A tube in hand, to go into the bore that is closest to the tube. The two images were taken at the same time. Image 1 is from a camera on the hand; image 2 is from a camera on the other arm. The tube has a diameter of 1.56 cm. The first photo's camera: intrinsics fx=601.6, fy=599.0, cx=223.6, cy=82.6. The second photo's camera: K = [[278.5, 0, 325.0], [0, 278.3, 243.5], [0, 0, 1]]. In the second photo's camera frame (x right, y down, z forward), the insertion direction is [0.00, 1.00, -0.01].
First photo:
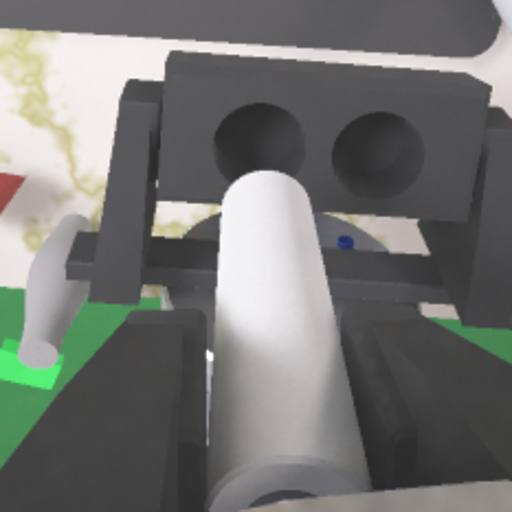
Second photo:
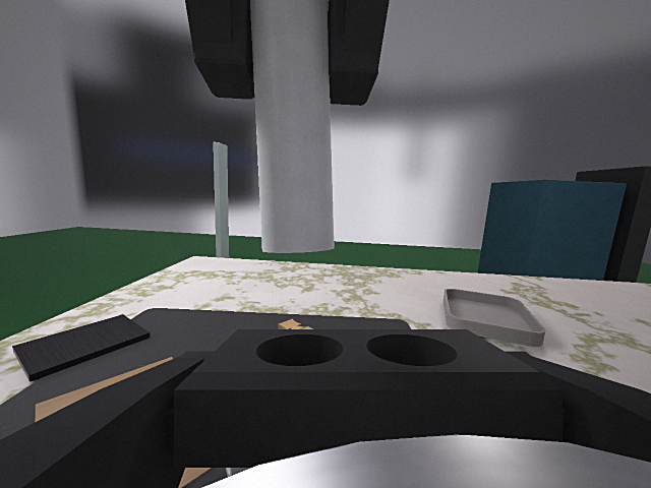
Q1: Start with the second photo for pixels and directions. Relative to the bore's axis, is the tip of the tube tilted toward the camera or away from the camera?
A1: away

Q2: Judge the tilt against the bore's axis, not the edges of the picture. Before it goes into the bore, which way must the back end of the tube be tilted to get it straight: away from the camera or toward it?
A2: The back end must be tilted 5° away from the camera.

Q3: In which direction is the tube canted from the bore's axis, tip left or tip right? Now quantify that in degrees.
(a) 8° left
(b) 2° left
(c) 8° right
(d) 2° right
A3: d

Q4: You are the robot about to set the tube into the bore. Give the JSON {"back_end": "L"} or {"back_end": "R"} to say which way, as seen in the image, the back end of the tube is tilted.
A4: {"back_end": "L"}
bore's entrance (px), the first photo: [259, 148]
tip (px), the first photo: [266, 210]
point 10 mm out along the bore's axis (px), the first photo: [263, 165]
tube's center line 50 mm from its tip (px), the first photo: [285, 470]
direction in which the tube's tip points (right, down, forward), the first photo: [0.03, -0.31, 0.95]
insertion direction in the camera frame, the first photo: [-0.01, -0.23, 0.97]
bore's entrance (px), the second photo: [300, 347]
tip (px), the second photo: [298, 249]
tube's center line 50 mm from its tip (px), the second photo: [289, 8]
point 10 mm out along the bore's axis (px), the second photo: [300, 304]
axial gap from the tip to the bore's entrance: 23 mm
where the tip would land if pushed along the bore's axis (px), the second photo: [298, 353]
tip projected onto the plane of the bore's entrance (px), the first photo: [257, 164]

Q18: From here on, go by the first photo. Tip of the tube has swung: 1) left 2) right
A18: 2

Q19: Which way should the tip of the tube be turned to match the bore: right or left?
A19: Left
